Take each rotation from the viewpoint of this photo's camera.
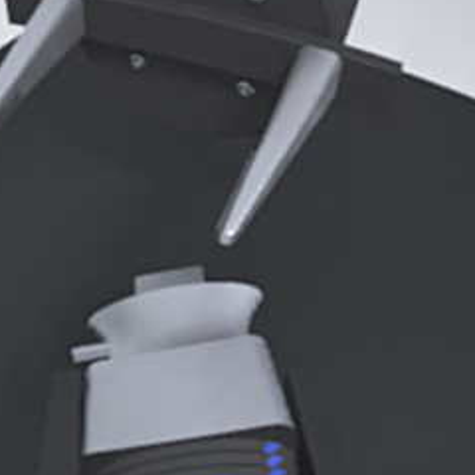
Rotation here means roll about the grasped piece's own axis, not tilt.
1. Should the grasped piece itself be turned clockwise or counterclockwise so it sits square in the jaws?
Clockwise
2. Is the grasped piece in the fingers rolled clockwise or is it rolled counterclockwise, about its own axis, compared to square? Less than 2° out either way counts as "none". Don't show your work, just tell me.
Counterclockwise
